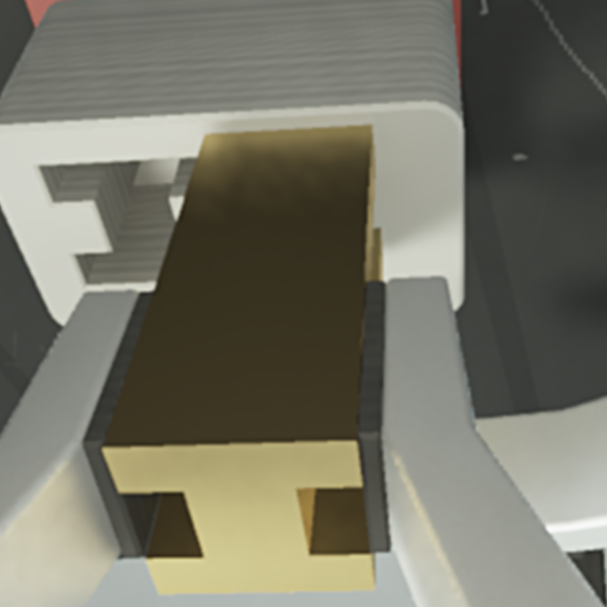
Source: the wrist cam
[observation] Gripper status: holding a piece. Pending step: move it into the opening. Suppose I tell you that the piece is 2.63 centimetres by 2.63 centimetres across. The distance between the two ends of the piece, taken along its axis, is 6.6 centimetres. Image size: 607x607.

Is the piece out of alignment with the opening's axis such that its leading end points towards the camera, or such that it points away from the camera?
Away

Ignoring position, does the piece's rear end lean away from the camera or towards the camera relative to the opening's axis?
Towards

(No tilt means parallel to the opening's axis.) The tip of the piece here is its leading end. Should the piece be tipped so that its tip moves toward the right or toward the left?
Its tip should move toward the left.

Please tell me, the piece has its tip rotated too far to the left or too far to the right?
Too far to the right.

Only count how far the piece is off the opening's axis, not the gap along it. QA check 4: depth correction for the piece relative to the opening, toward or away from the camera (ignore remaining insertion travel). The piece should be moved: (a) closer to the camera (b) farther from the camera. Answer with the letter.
b

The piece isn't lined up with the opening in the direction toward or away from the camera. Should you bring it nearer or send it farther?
Farther

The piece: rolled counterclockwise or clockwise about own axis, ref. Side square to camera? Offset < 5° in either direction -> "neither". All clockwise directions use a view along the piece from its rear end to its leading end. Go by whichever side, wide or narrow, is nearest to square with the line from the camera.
Counterclockwise
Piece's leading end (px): (298, 200)
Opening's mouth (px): (139, 227)
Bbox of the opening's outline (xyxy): [45, 159, 227, 286]
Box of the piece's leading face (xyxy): [209, 125, 382, 267]
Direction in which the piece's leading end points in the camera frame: [0.03, -0.66, 0.75]
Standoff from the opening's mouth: 1.5 mm
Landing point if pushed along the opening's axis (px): (299, 195)
